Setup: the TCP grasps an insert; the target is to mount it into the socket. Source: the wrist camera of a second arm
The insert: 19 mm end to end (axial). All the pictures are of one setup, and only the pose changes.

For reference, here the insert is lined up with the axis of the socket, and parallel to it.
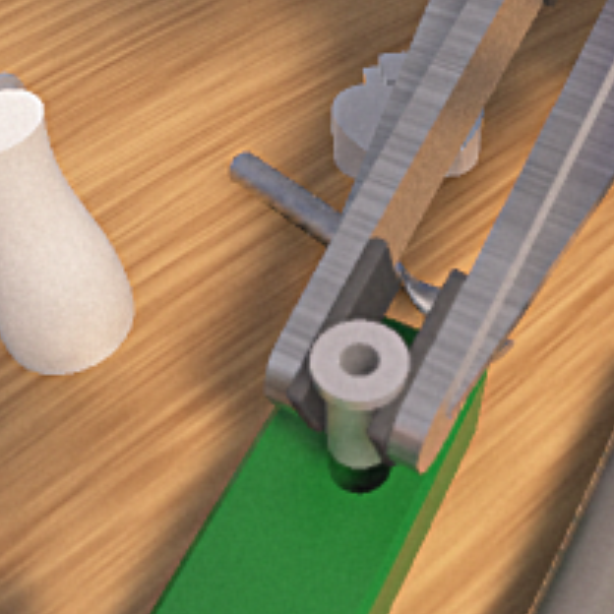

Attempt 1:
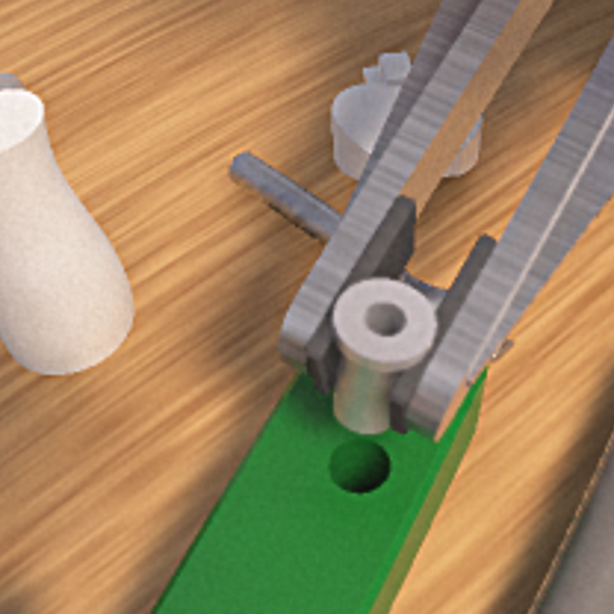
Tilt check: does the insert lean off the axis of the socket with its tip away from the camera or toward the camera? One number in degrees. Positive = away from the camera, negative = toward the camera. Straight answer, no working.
1

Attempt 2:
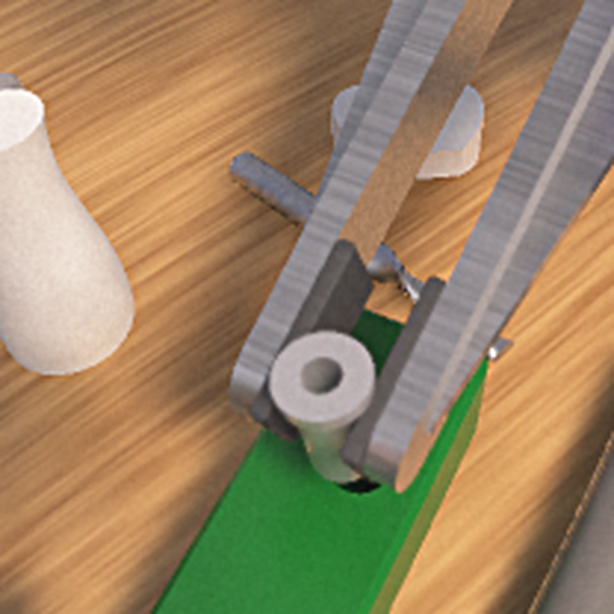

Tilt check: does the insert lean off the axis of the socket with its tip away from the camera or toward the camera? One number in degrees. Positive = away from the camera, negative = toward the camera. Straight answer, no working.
2

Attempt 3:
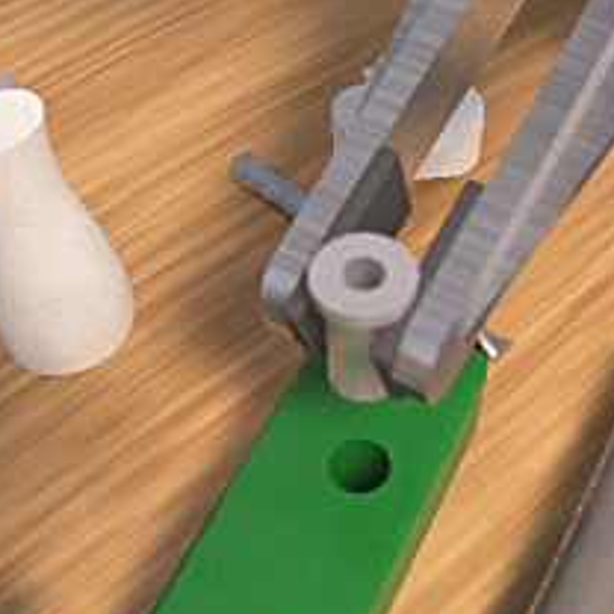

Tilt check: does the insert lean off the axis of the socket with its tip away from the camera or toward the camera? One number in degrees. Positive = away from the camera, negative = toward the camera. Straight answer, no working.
0
